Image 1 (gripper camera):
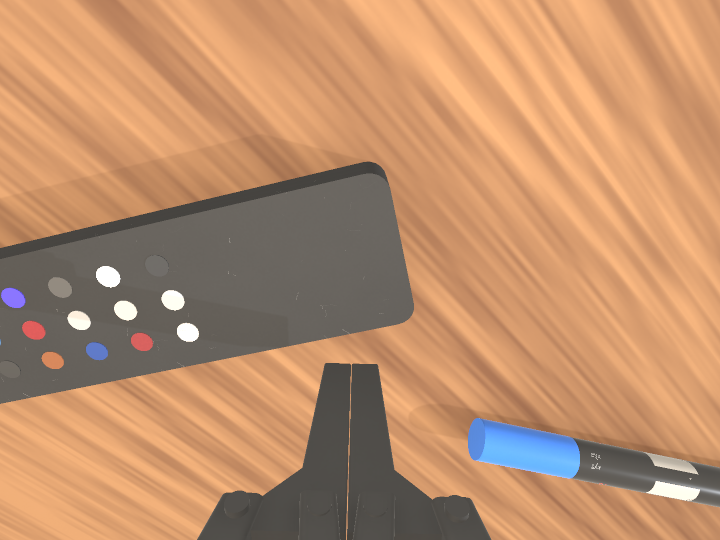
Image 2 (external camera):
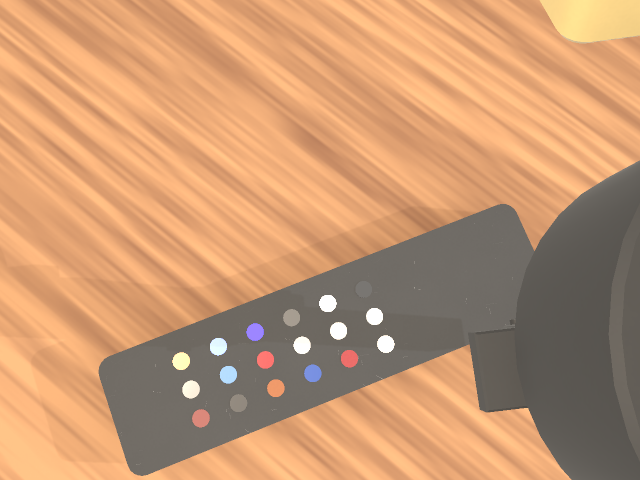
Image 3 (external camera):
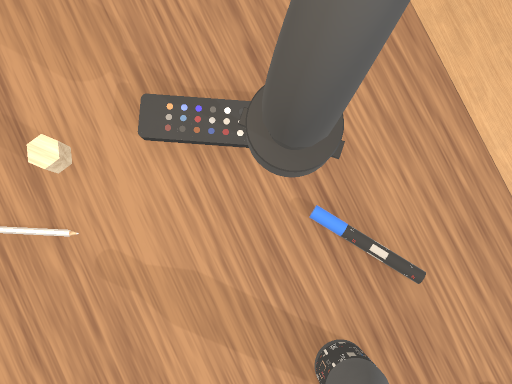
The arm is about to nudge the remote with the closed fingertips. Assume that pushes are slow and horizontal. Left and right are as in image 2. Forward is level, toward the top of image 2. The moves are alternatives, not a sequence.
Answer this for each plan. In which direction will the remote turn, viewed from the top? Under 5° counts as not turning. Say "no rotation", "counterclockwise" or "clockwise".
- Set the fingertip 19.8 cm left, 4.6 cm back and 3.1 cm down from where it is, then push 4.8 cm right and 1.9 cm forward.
no rotation
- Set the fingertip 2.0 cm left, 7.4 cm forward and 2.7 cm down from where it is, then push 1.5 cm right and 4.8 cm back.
clockwise
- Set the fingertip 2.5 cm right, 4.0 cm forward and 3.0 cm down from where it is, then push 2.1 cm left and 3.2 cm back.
clockwise
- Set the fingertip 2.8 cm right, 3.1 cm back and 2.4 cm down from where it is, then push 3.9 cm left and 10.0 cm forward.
counterclockwise
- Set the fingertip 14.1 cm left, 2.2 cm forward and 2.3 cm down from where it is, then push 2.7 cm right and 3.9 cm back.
counterclockwise
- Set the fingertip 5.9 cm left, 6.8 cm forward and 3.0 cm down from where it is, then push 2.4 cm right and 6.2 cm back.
clockwise
